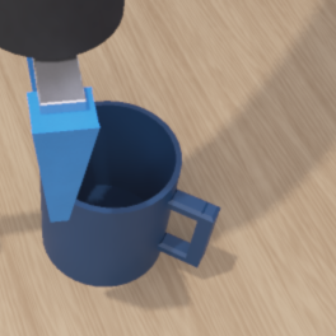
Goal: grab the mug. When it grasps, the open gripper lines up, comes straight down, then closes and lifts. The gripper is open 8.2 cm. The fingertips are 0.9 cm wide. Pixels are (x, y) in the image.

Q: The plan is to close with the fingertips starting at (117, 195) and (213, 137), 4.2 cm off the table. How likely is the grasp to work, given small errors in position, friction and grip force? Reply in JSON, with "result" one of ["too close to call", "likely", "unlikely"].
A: {"result": "likely"}
